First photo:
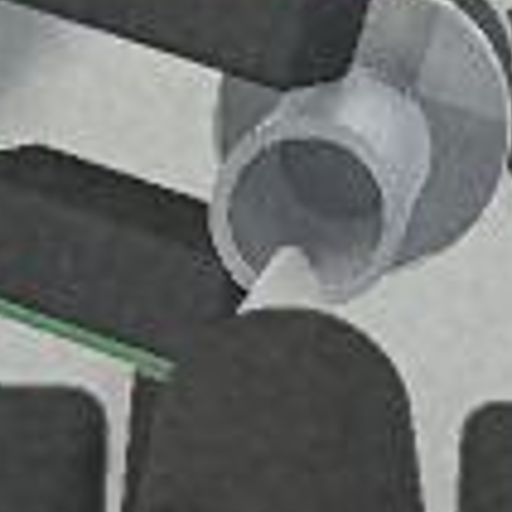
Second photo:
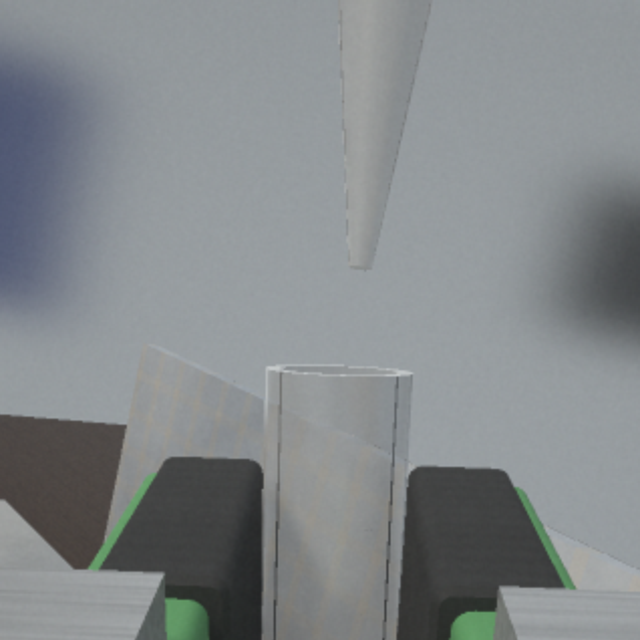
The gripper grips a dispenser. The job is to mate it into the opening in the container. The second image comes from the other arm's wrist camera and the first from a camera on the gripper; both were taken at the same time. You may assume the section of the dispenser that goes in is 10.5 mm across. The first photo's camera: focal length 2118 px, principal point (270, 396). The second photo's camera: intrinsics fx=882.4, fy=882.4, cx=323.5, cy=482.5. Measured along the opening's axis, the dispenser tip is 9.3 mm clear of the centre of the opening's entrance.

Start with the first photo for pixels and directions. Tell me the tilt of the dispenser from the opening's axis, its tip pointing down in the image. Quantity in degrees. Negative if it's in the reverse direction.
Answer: -5
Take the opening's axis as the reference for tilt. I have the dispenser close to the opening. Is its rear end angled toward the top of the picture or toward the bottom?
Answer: Bottom
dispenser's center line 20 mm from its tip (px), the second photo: (381, 40)
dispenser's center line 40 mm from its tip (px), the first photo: (282, 484)
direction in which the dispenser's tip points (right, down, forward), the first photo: [0.02, -0.33, 0.95]
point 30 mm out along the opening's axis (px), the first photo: (250, 301)
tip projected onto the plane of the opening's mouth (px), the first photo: (304, 237)
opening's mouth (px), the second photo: (339, 370)
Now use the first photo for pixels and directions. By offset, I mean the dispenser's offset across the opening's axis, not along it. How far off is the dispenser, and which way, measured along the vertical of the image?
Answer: 1.6 mm toward the bottom
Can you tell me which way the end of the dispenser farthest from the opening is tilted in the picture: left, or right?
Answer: Right
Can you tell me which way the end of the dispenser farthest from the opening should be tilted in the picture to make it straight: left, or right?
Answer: Left
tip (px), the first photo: (290, 261)
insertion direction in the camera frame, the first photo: [0.12, -0.24, 0.96]
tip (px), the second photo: (360, 268)
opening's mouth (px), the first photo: (305, 215)
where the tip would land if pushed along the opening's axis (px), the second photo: (355, 370)
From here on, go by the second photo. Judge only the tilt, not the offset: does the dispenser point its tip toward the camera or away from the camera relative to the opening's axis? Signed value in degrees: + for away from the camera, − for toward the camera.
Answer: -7
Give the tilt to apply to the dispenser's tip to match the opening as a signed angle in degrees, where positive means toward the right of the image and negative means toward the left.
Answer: +3°
